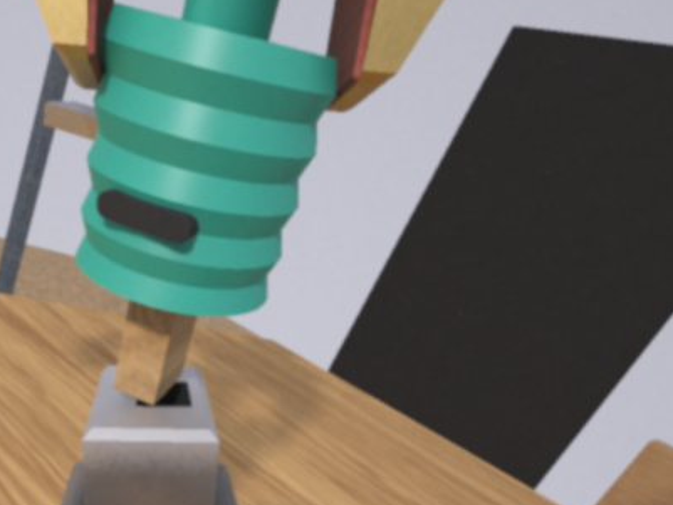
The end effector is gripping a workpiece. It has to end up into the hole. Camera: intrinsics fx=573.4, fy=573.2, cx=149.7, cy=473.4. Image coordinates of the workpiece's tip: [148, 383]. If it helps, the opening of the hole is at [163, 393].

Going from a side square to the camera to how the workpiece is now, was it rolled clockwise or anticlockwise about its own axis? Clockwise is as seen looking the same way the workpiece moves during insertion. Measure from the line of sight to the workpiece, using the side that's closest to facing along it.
Clockwise
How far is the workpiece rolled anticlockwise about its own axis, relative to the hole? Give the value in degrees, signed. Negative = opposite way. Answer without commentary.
-23
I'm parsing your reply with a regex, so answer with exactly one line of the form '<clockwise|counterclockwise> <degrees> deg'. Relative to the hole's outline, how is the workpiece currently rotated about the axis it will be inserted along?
clockwise 23 deg
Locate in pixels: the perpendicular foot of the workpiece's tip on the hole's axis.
[163, 383]
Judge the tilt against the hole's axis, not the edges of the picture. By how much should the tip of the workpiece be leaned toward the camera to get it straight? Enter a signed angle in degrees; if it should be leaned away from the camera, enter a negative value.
13°
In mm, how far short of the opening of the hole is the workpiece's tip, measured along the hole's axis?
1.9 mm
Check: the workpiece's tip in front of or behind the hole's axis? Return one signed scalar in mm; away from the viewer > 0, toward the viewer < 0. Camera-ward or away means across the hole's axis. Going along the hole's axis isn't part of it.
-0.2
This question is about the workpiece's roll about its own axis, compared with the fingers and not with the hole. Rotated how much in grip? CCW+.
-21°
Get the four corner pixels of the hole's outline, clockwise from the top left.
[138, 381], [187, 382], [192, 407], [135, 406]
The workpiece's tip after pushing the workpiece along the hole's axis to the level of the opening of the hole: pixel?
[148, 393]
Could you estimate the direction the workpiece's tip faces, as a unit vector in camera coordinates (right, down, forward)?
[-0.19, 0.76, 0.62]
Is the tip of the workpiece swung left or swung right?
It's swung left.
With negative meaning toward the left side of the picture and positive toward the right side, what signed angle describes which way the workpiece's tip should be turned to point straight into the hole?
+11°
